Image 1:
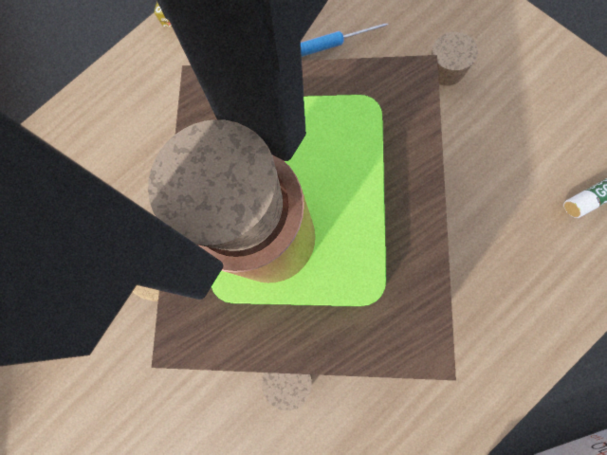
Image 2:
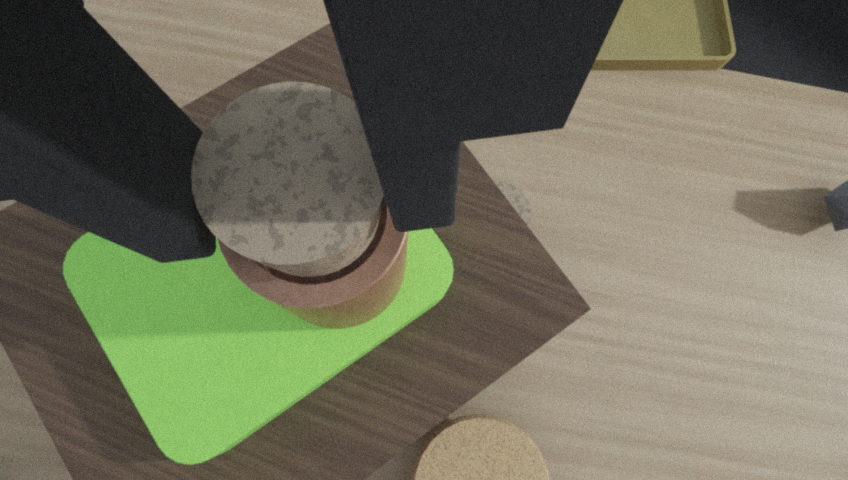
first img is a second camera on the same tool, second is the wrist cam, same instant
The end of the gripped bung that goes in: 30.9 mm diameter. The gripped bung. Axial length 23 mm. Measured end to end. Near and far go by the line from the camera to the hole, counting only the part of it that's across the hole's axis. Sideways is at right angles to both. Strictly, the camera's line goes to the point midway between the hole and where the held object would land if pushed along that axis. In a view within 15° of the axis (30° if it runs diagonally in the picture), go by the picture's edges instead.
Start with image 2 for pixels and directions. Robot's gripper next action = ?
It's lined up and straight, so guide it straight in.
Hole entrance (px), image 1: (238, 206)
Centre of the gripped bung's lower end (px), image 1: (236, 204)
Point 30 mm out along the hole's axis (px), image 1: (204, 173)
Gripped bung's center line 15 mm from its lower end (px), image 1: (221, 190)
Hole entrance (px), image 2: (312, 210)
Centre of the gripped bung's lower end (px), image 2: (311, 208)
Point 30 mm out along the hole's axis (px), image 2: (283, 156)
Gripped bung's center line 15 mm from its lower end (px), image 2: (298, 185)
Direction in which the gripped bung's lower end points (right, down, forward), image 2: [-0.04, 0.24, 0.97]
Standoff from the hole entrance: 2 mm
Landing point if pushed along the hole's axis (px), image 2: (312, 211)
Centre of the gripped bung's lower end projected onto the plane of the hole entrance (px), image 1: (238, 206)
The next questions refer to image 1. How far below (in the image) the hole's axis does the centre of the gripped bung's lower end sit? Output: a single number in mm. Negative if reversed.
0
